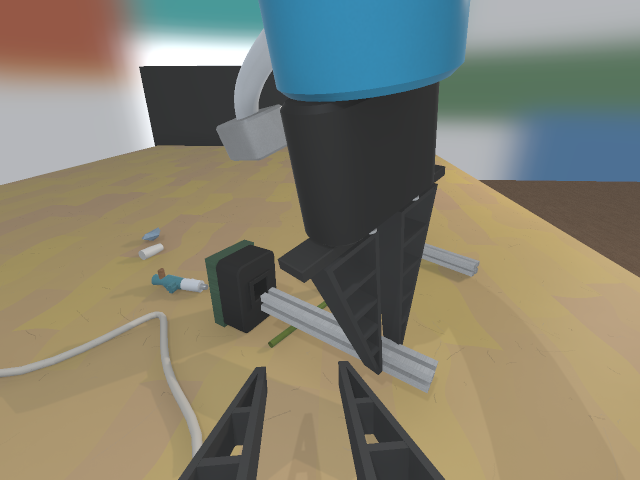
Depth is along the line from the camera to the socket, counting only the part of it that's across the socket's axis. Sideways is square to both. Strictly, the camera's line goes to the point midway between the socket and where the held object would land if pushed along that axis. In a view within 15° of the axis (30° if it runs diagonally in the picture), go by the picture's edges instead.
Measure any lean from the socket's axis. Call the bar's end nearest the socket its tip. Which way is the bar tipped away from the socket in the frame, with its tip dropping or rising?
rising
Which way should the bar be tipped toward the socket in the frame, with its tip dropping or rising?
dropping
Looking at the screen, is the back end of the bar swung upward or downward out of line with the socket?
downward
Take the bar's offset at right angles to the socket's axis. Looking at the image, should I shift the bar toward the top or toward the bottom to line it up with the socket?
Shift it toward the top of the image.
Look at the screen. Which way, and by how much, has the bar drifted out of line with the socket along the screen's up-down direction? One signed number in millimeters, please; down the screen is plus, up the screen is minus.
+5.8 mm
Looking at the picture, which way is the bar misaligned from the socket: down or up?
Down
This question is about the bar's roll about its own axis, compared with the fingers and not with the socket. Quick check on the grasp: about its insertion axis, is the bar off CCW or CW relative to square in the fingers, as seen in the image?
CW
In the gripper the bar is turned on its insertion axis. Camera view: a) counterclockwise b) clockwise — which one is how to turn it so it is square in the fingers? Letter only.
a
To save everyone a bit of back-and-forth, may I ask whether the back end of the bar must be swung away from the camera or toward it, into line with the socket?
Toward
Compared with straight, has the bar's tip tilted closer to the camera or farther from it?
Closer to the camera.
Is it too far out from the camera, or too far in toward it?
Too far in toward the camera, 4.4 mm.
